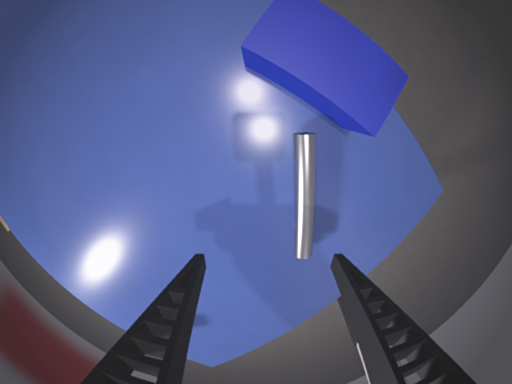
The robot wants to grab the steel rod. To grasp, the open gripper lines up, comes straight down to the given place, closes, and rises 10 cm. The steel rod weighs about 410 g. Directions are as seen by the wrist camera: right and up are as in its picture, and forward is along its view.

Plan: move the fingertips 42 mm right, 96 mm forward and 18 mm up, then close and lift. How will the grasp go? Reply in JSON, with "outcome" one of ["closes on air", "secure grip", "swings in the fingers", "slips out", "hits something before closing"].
{"outcome": "closes on air"}

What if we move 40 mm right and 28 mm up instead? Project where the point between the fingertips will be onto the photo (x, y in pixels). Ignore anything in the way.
(346, 207)

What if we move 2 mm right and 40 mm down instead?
(273, 324)
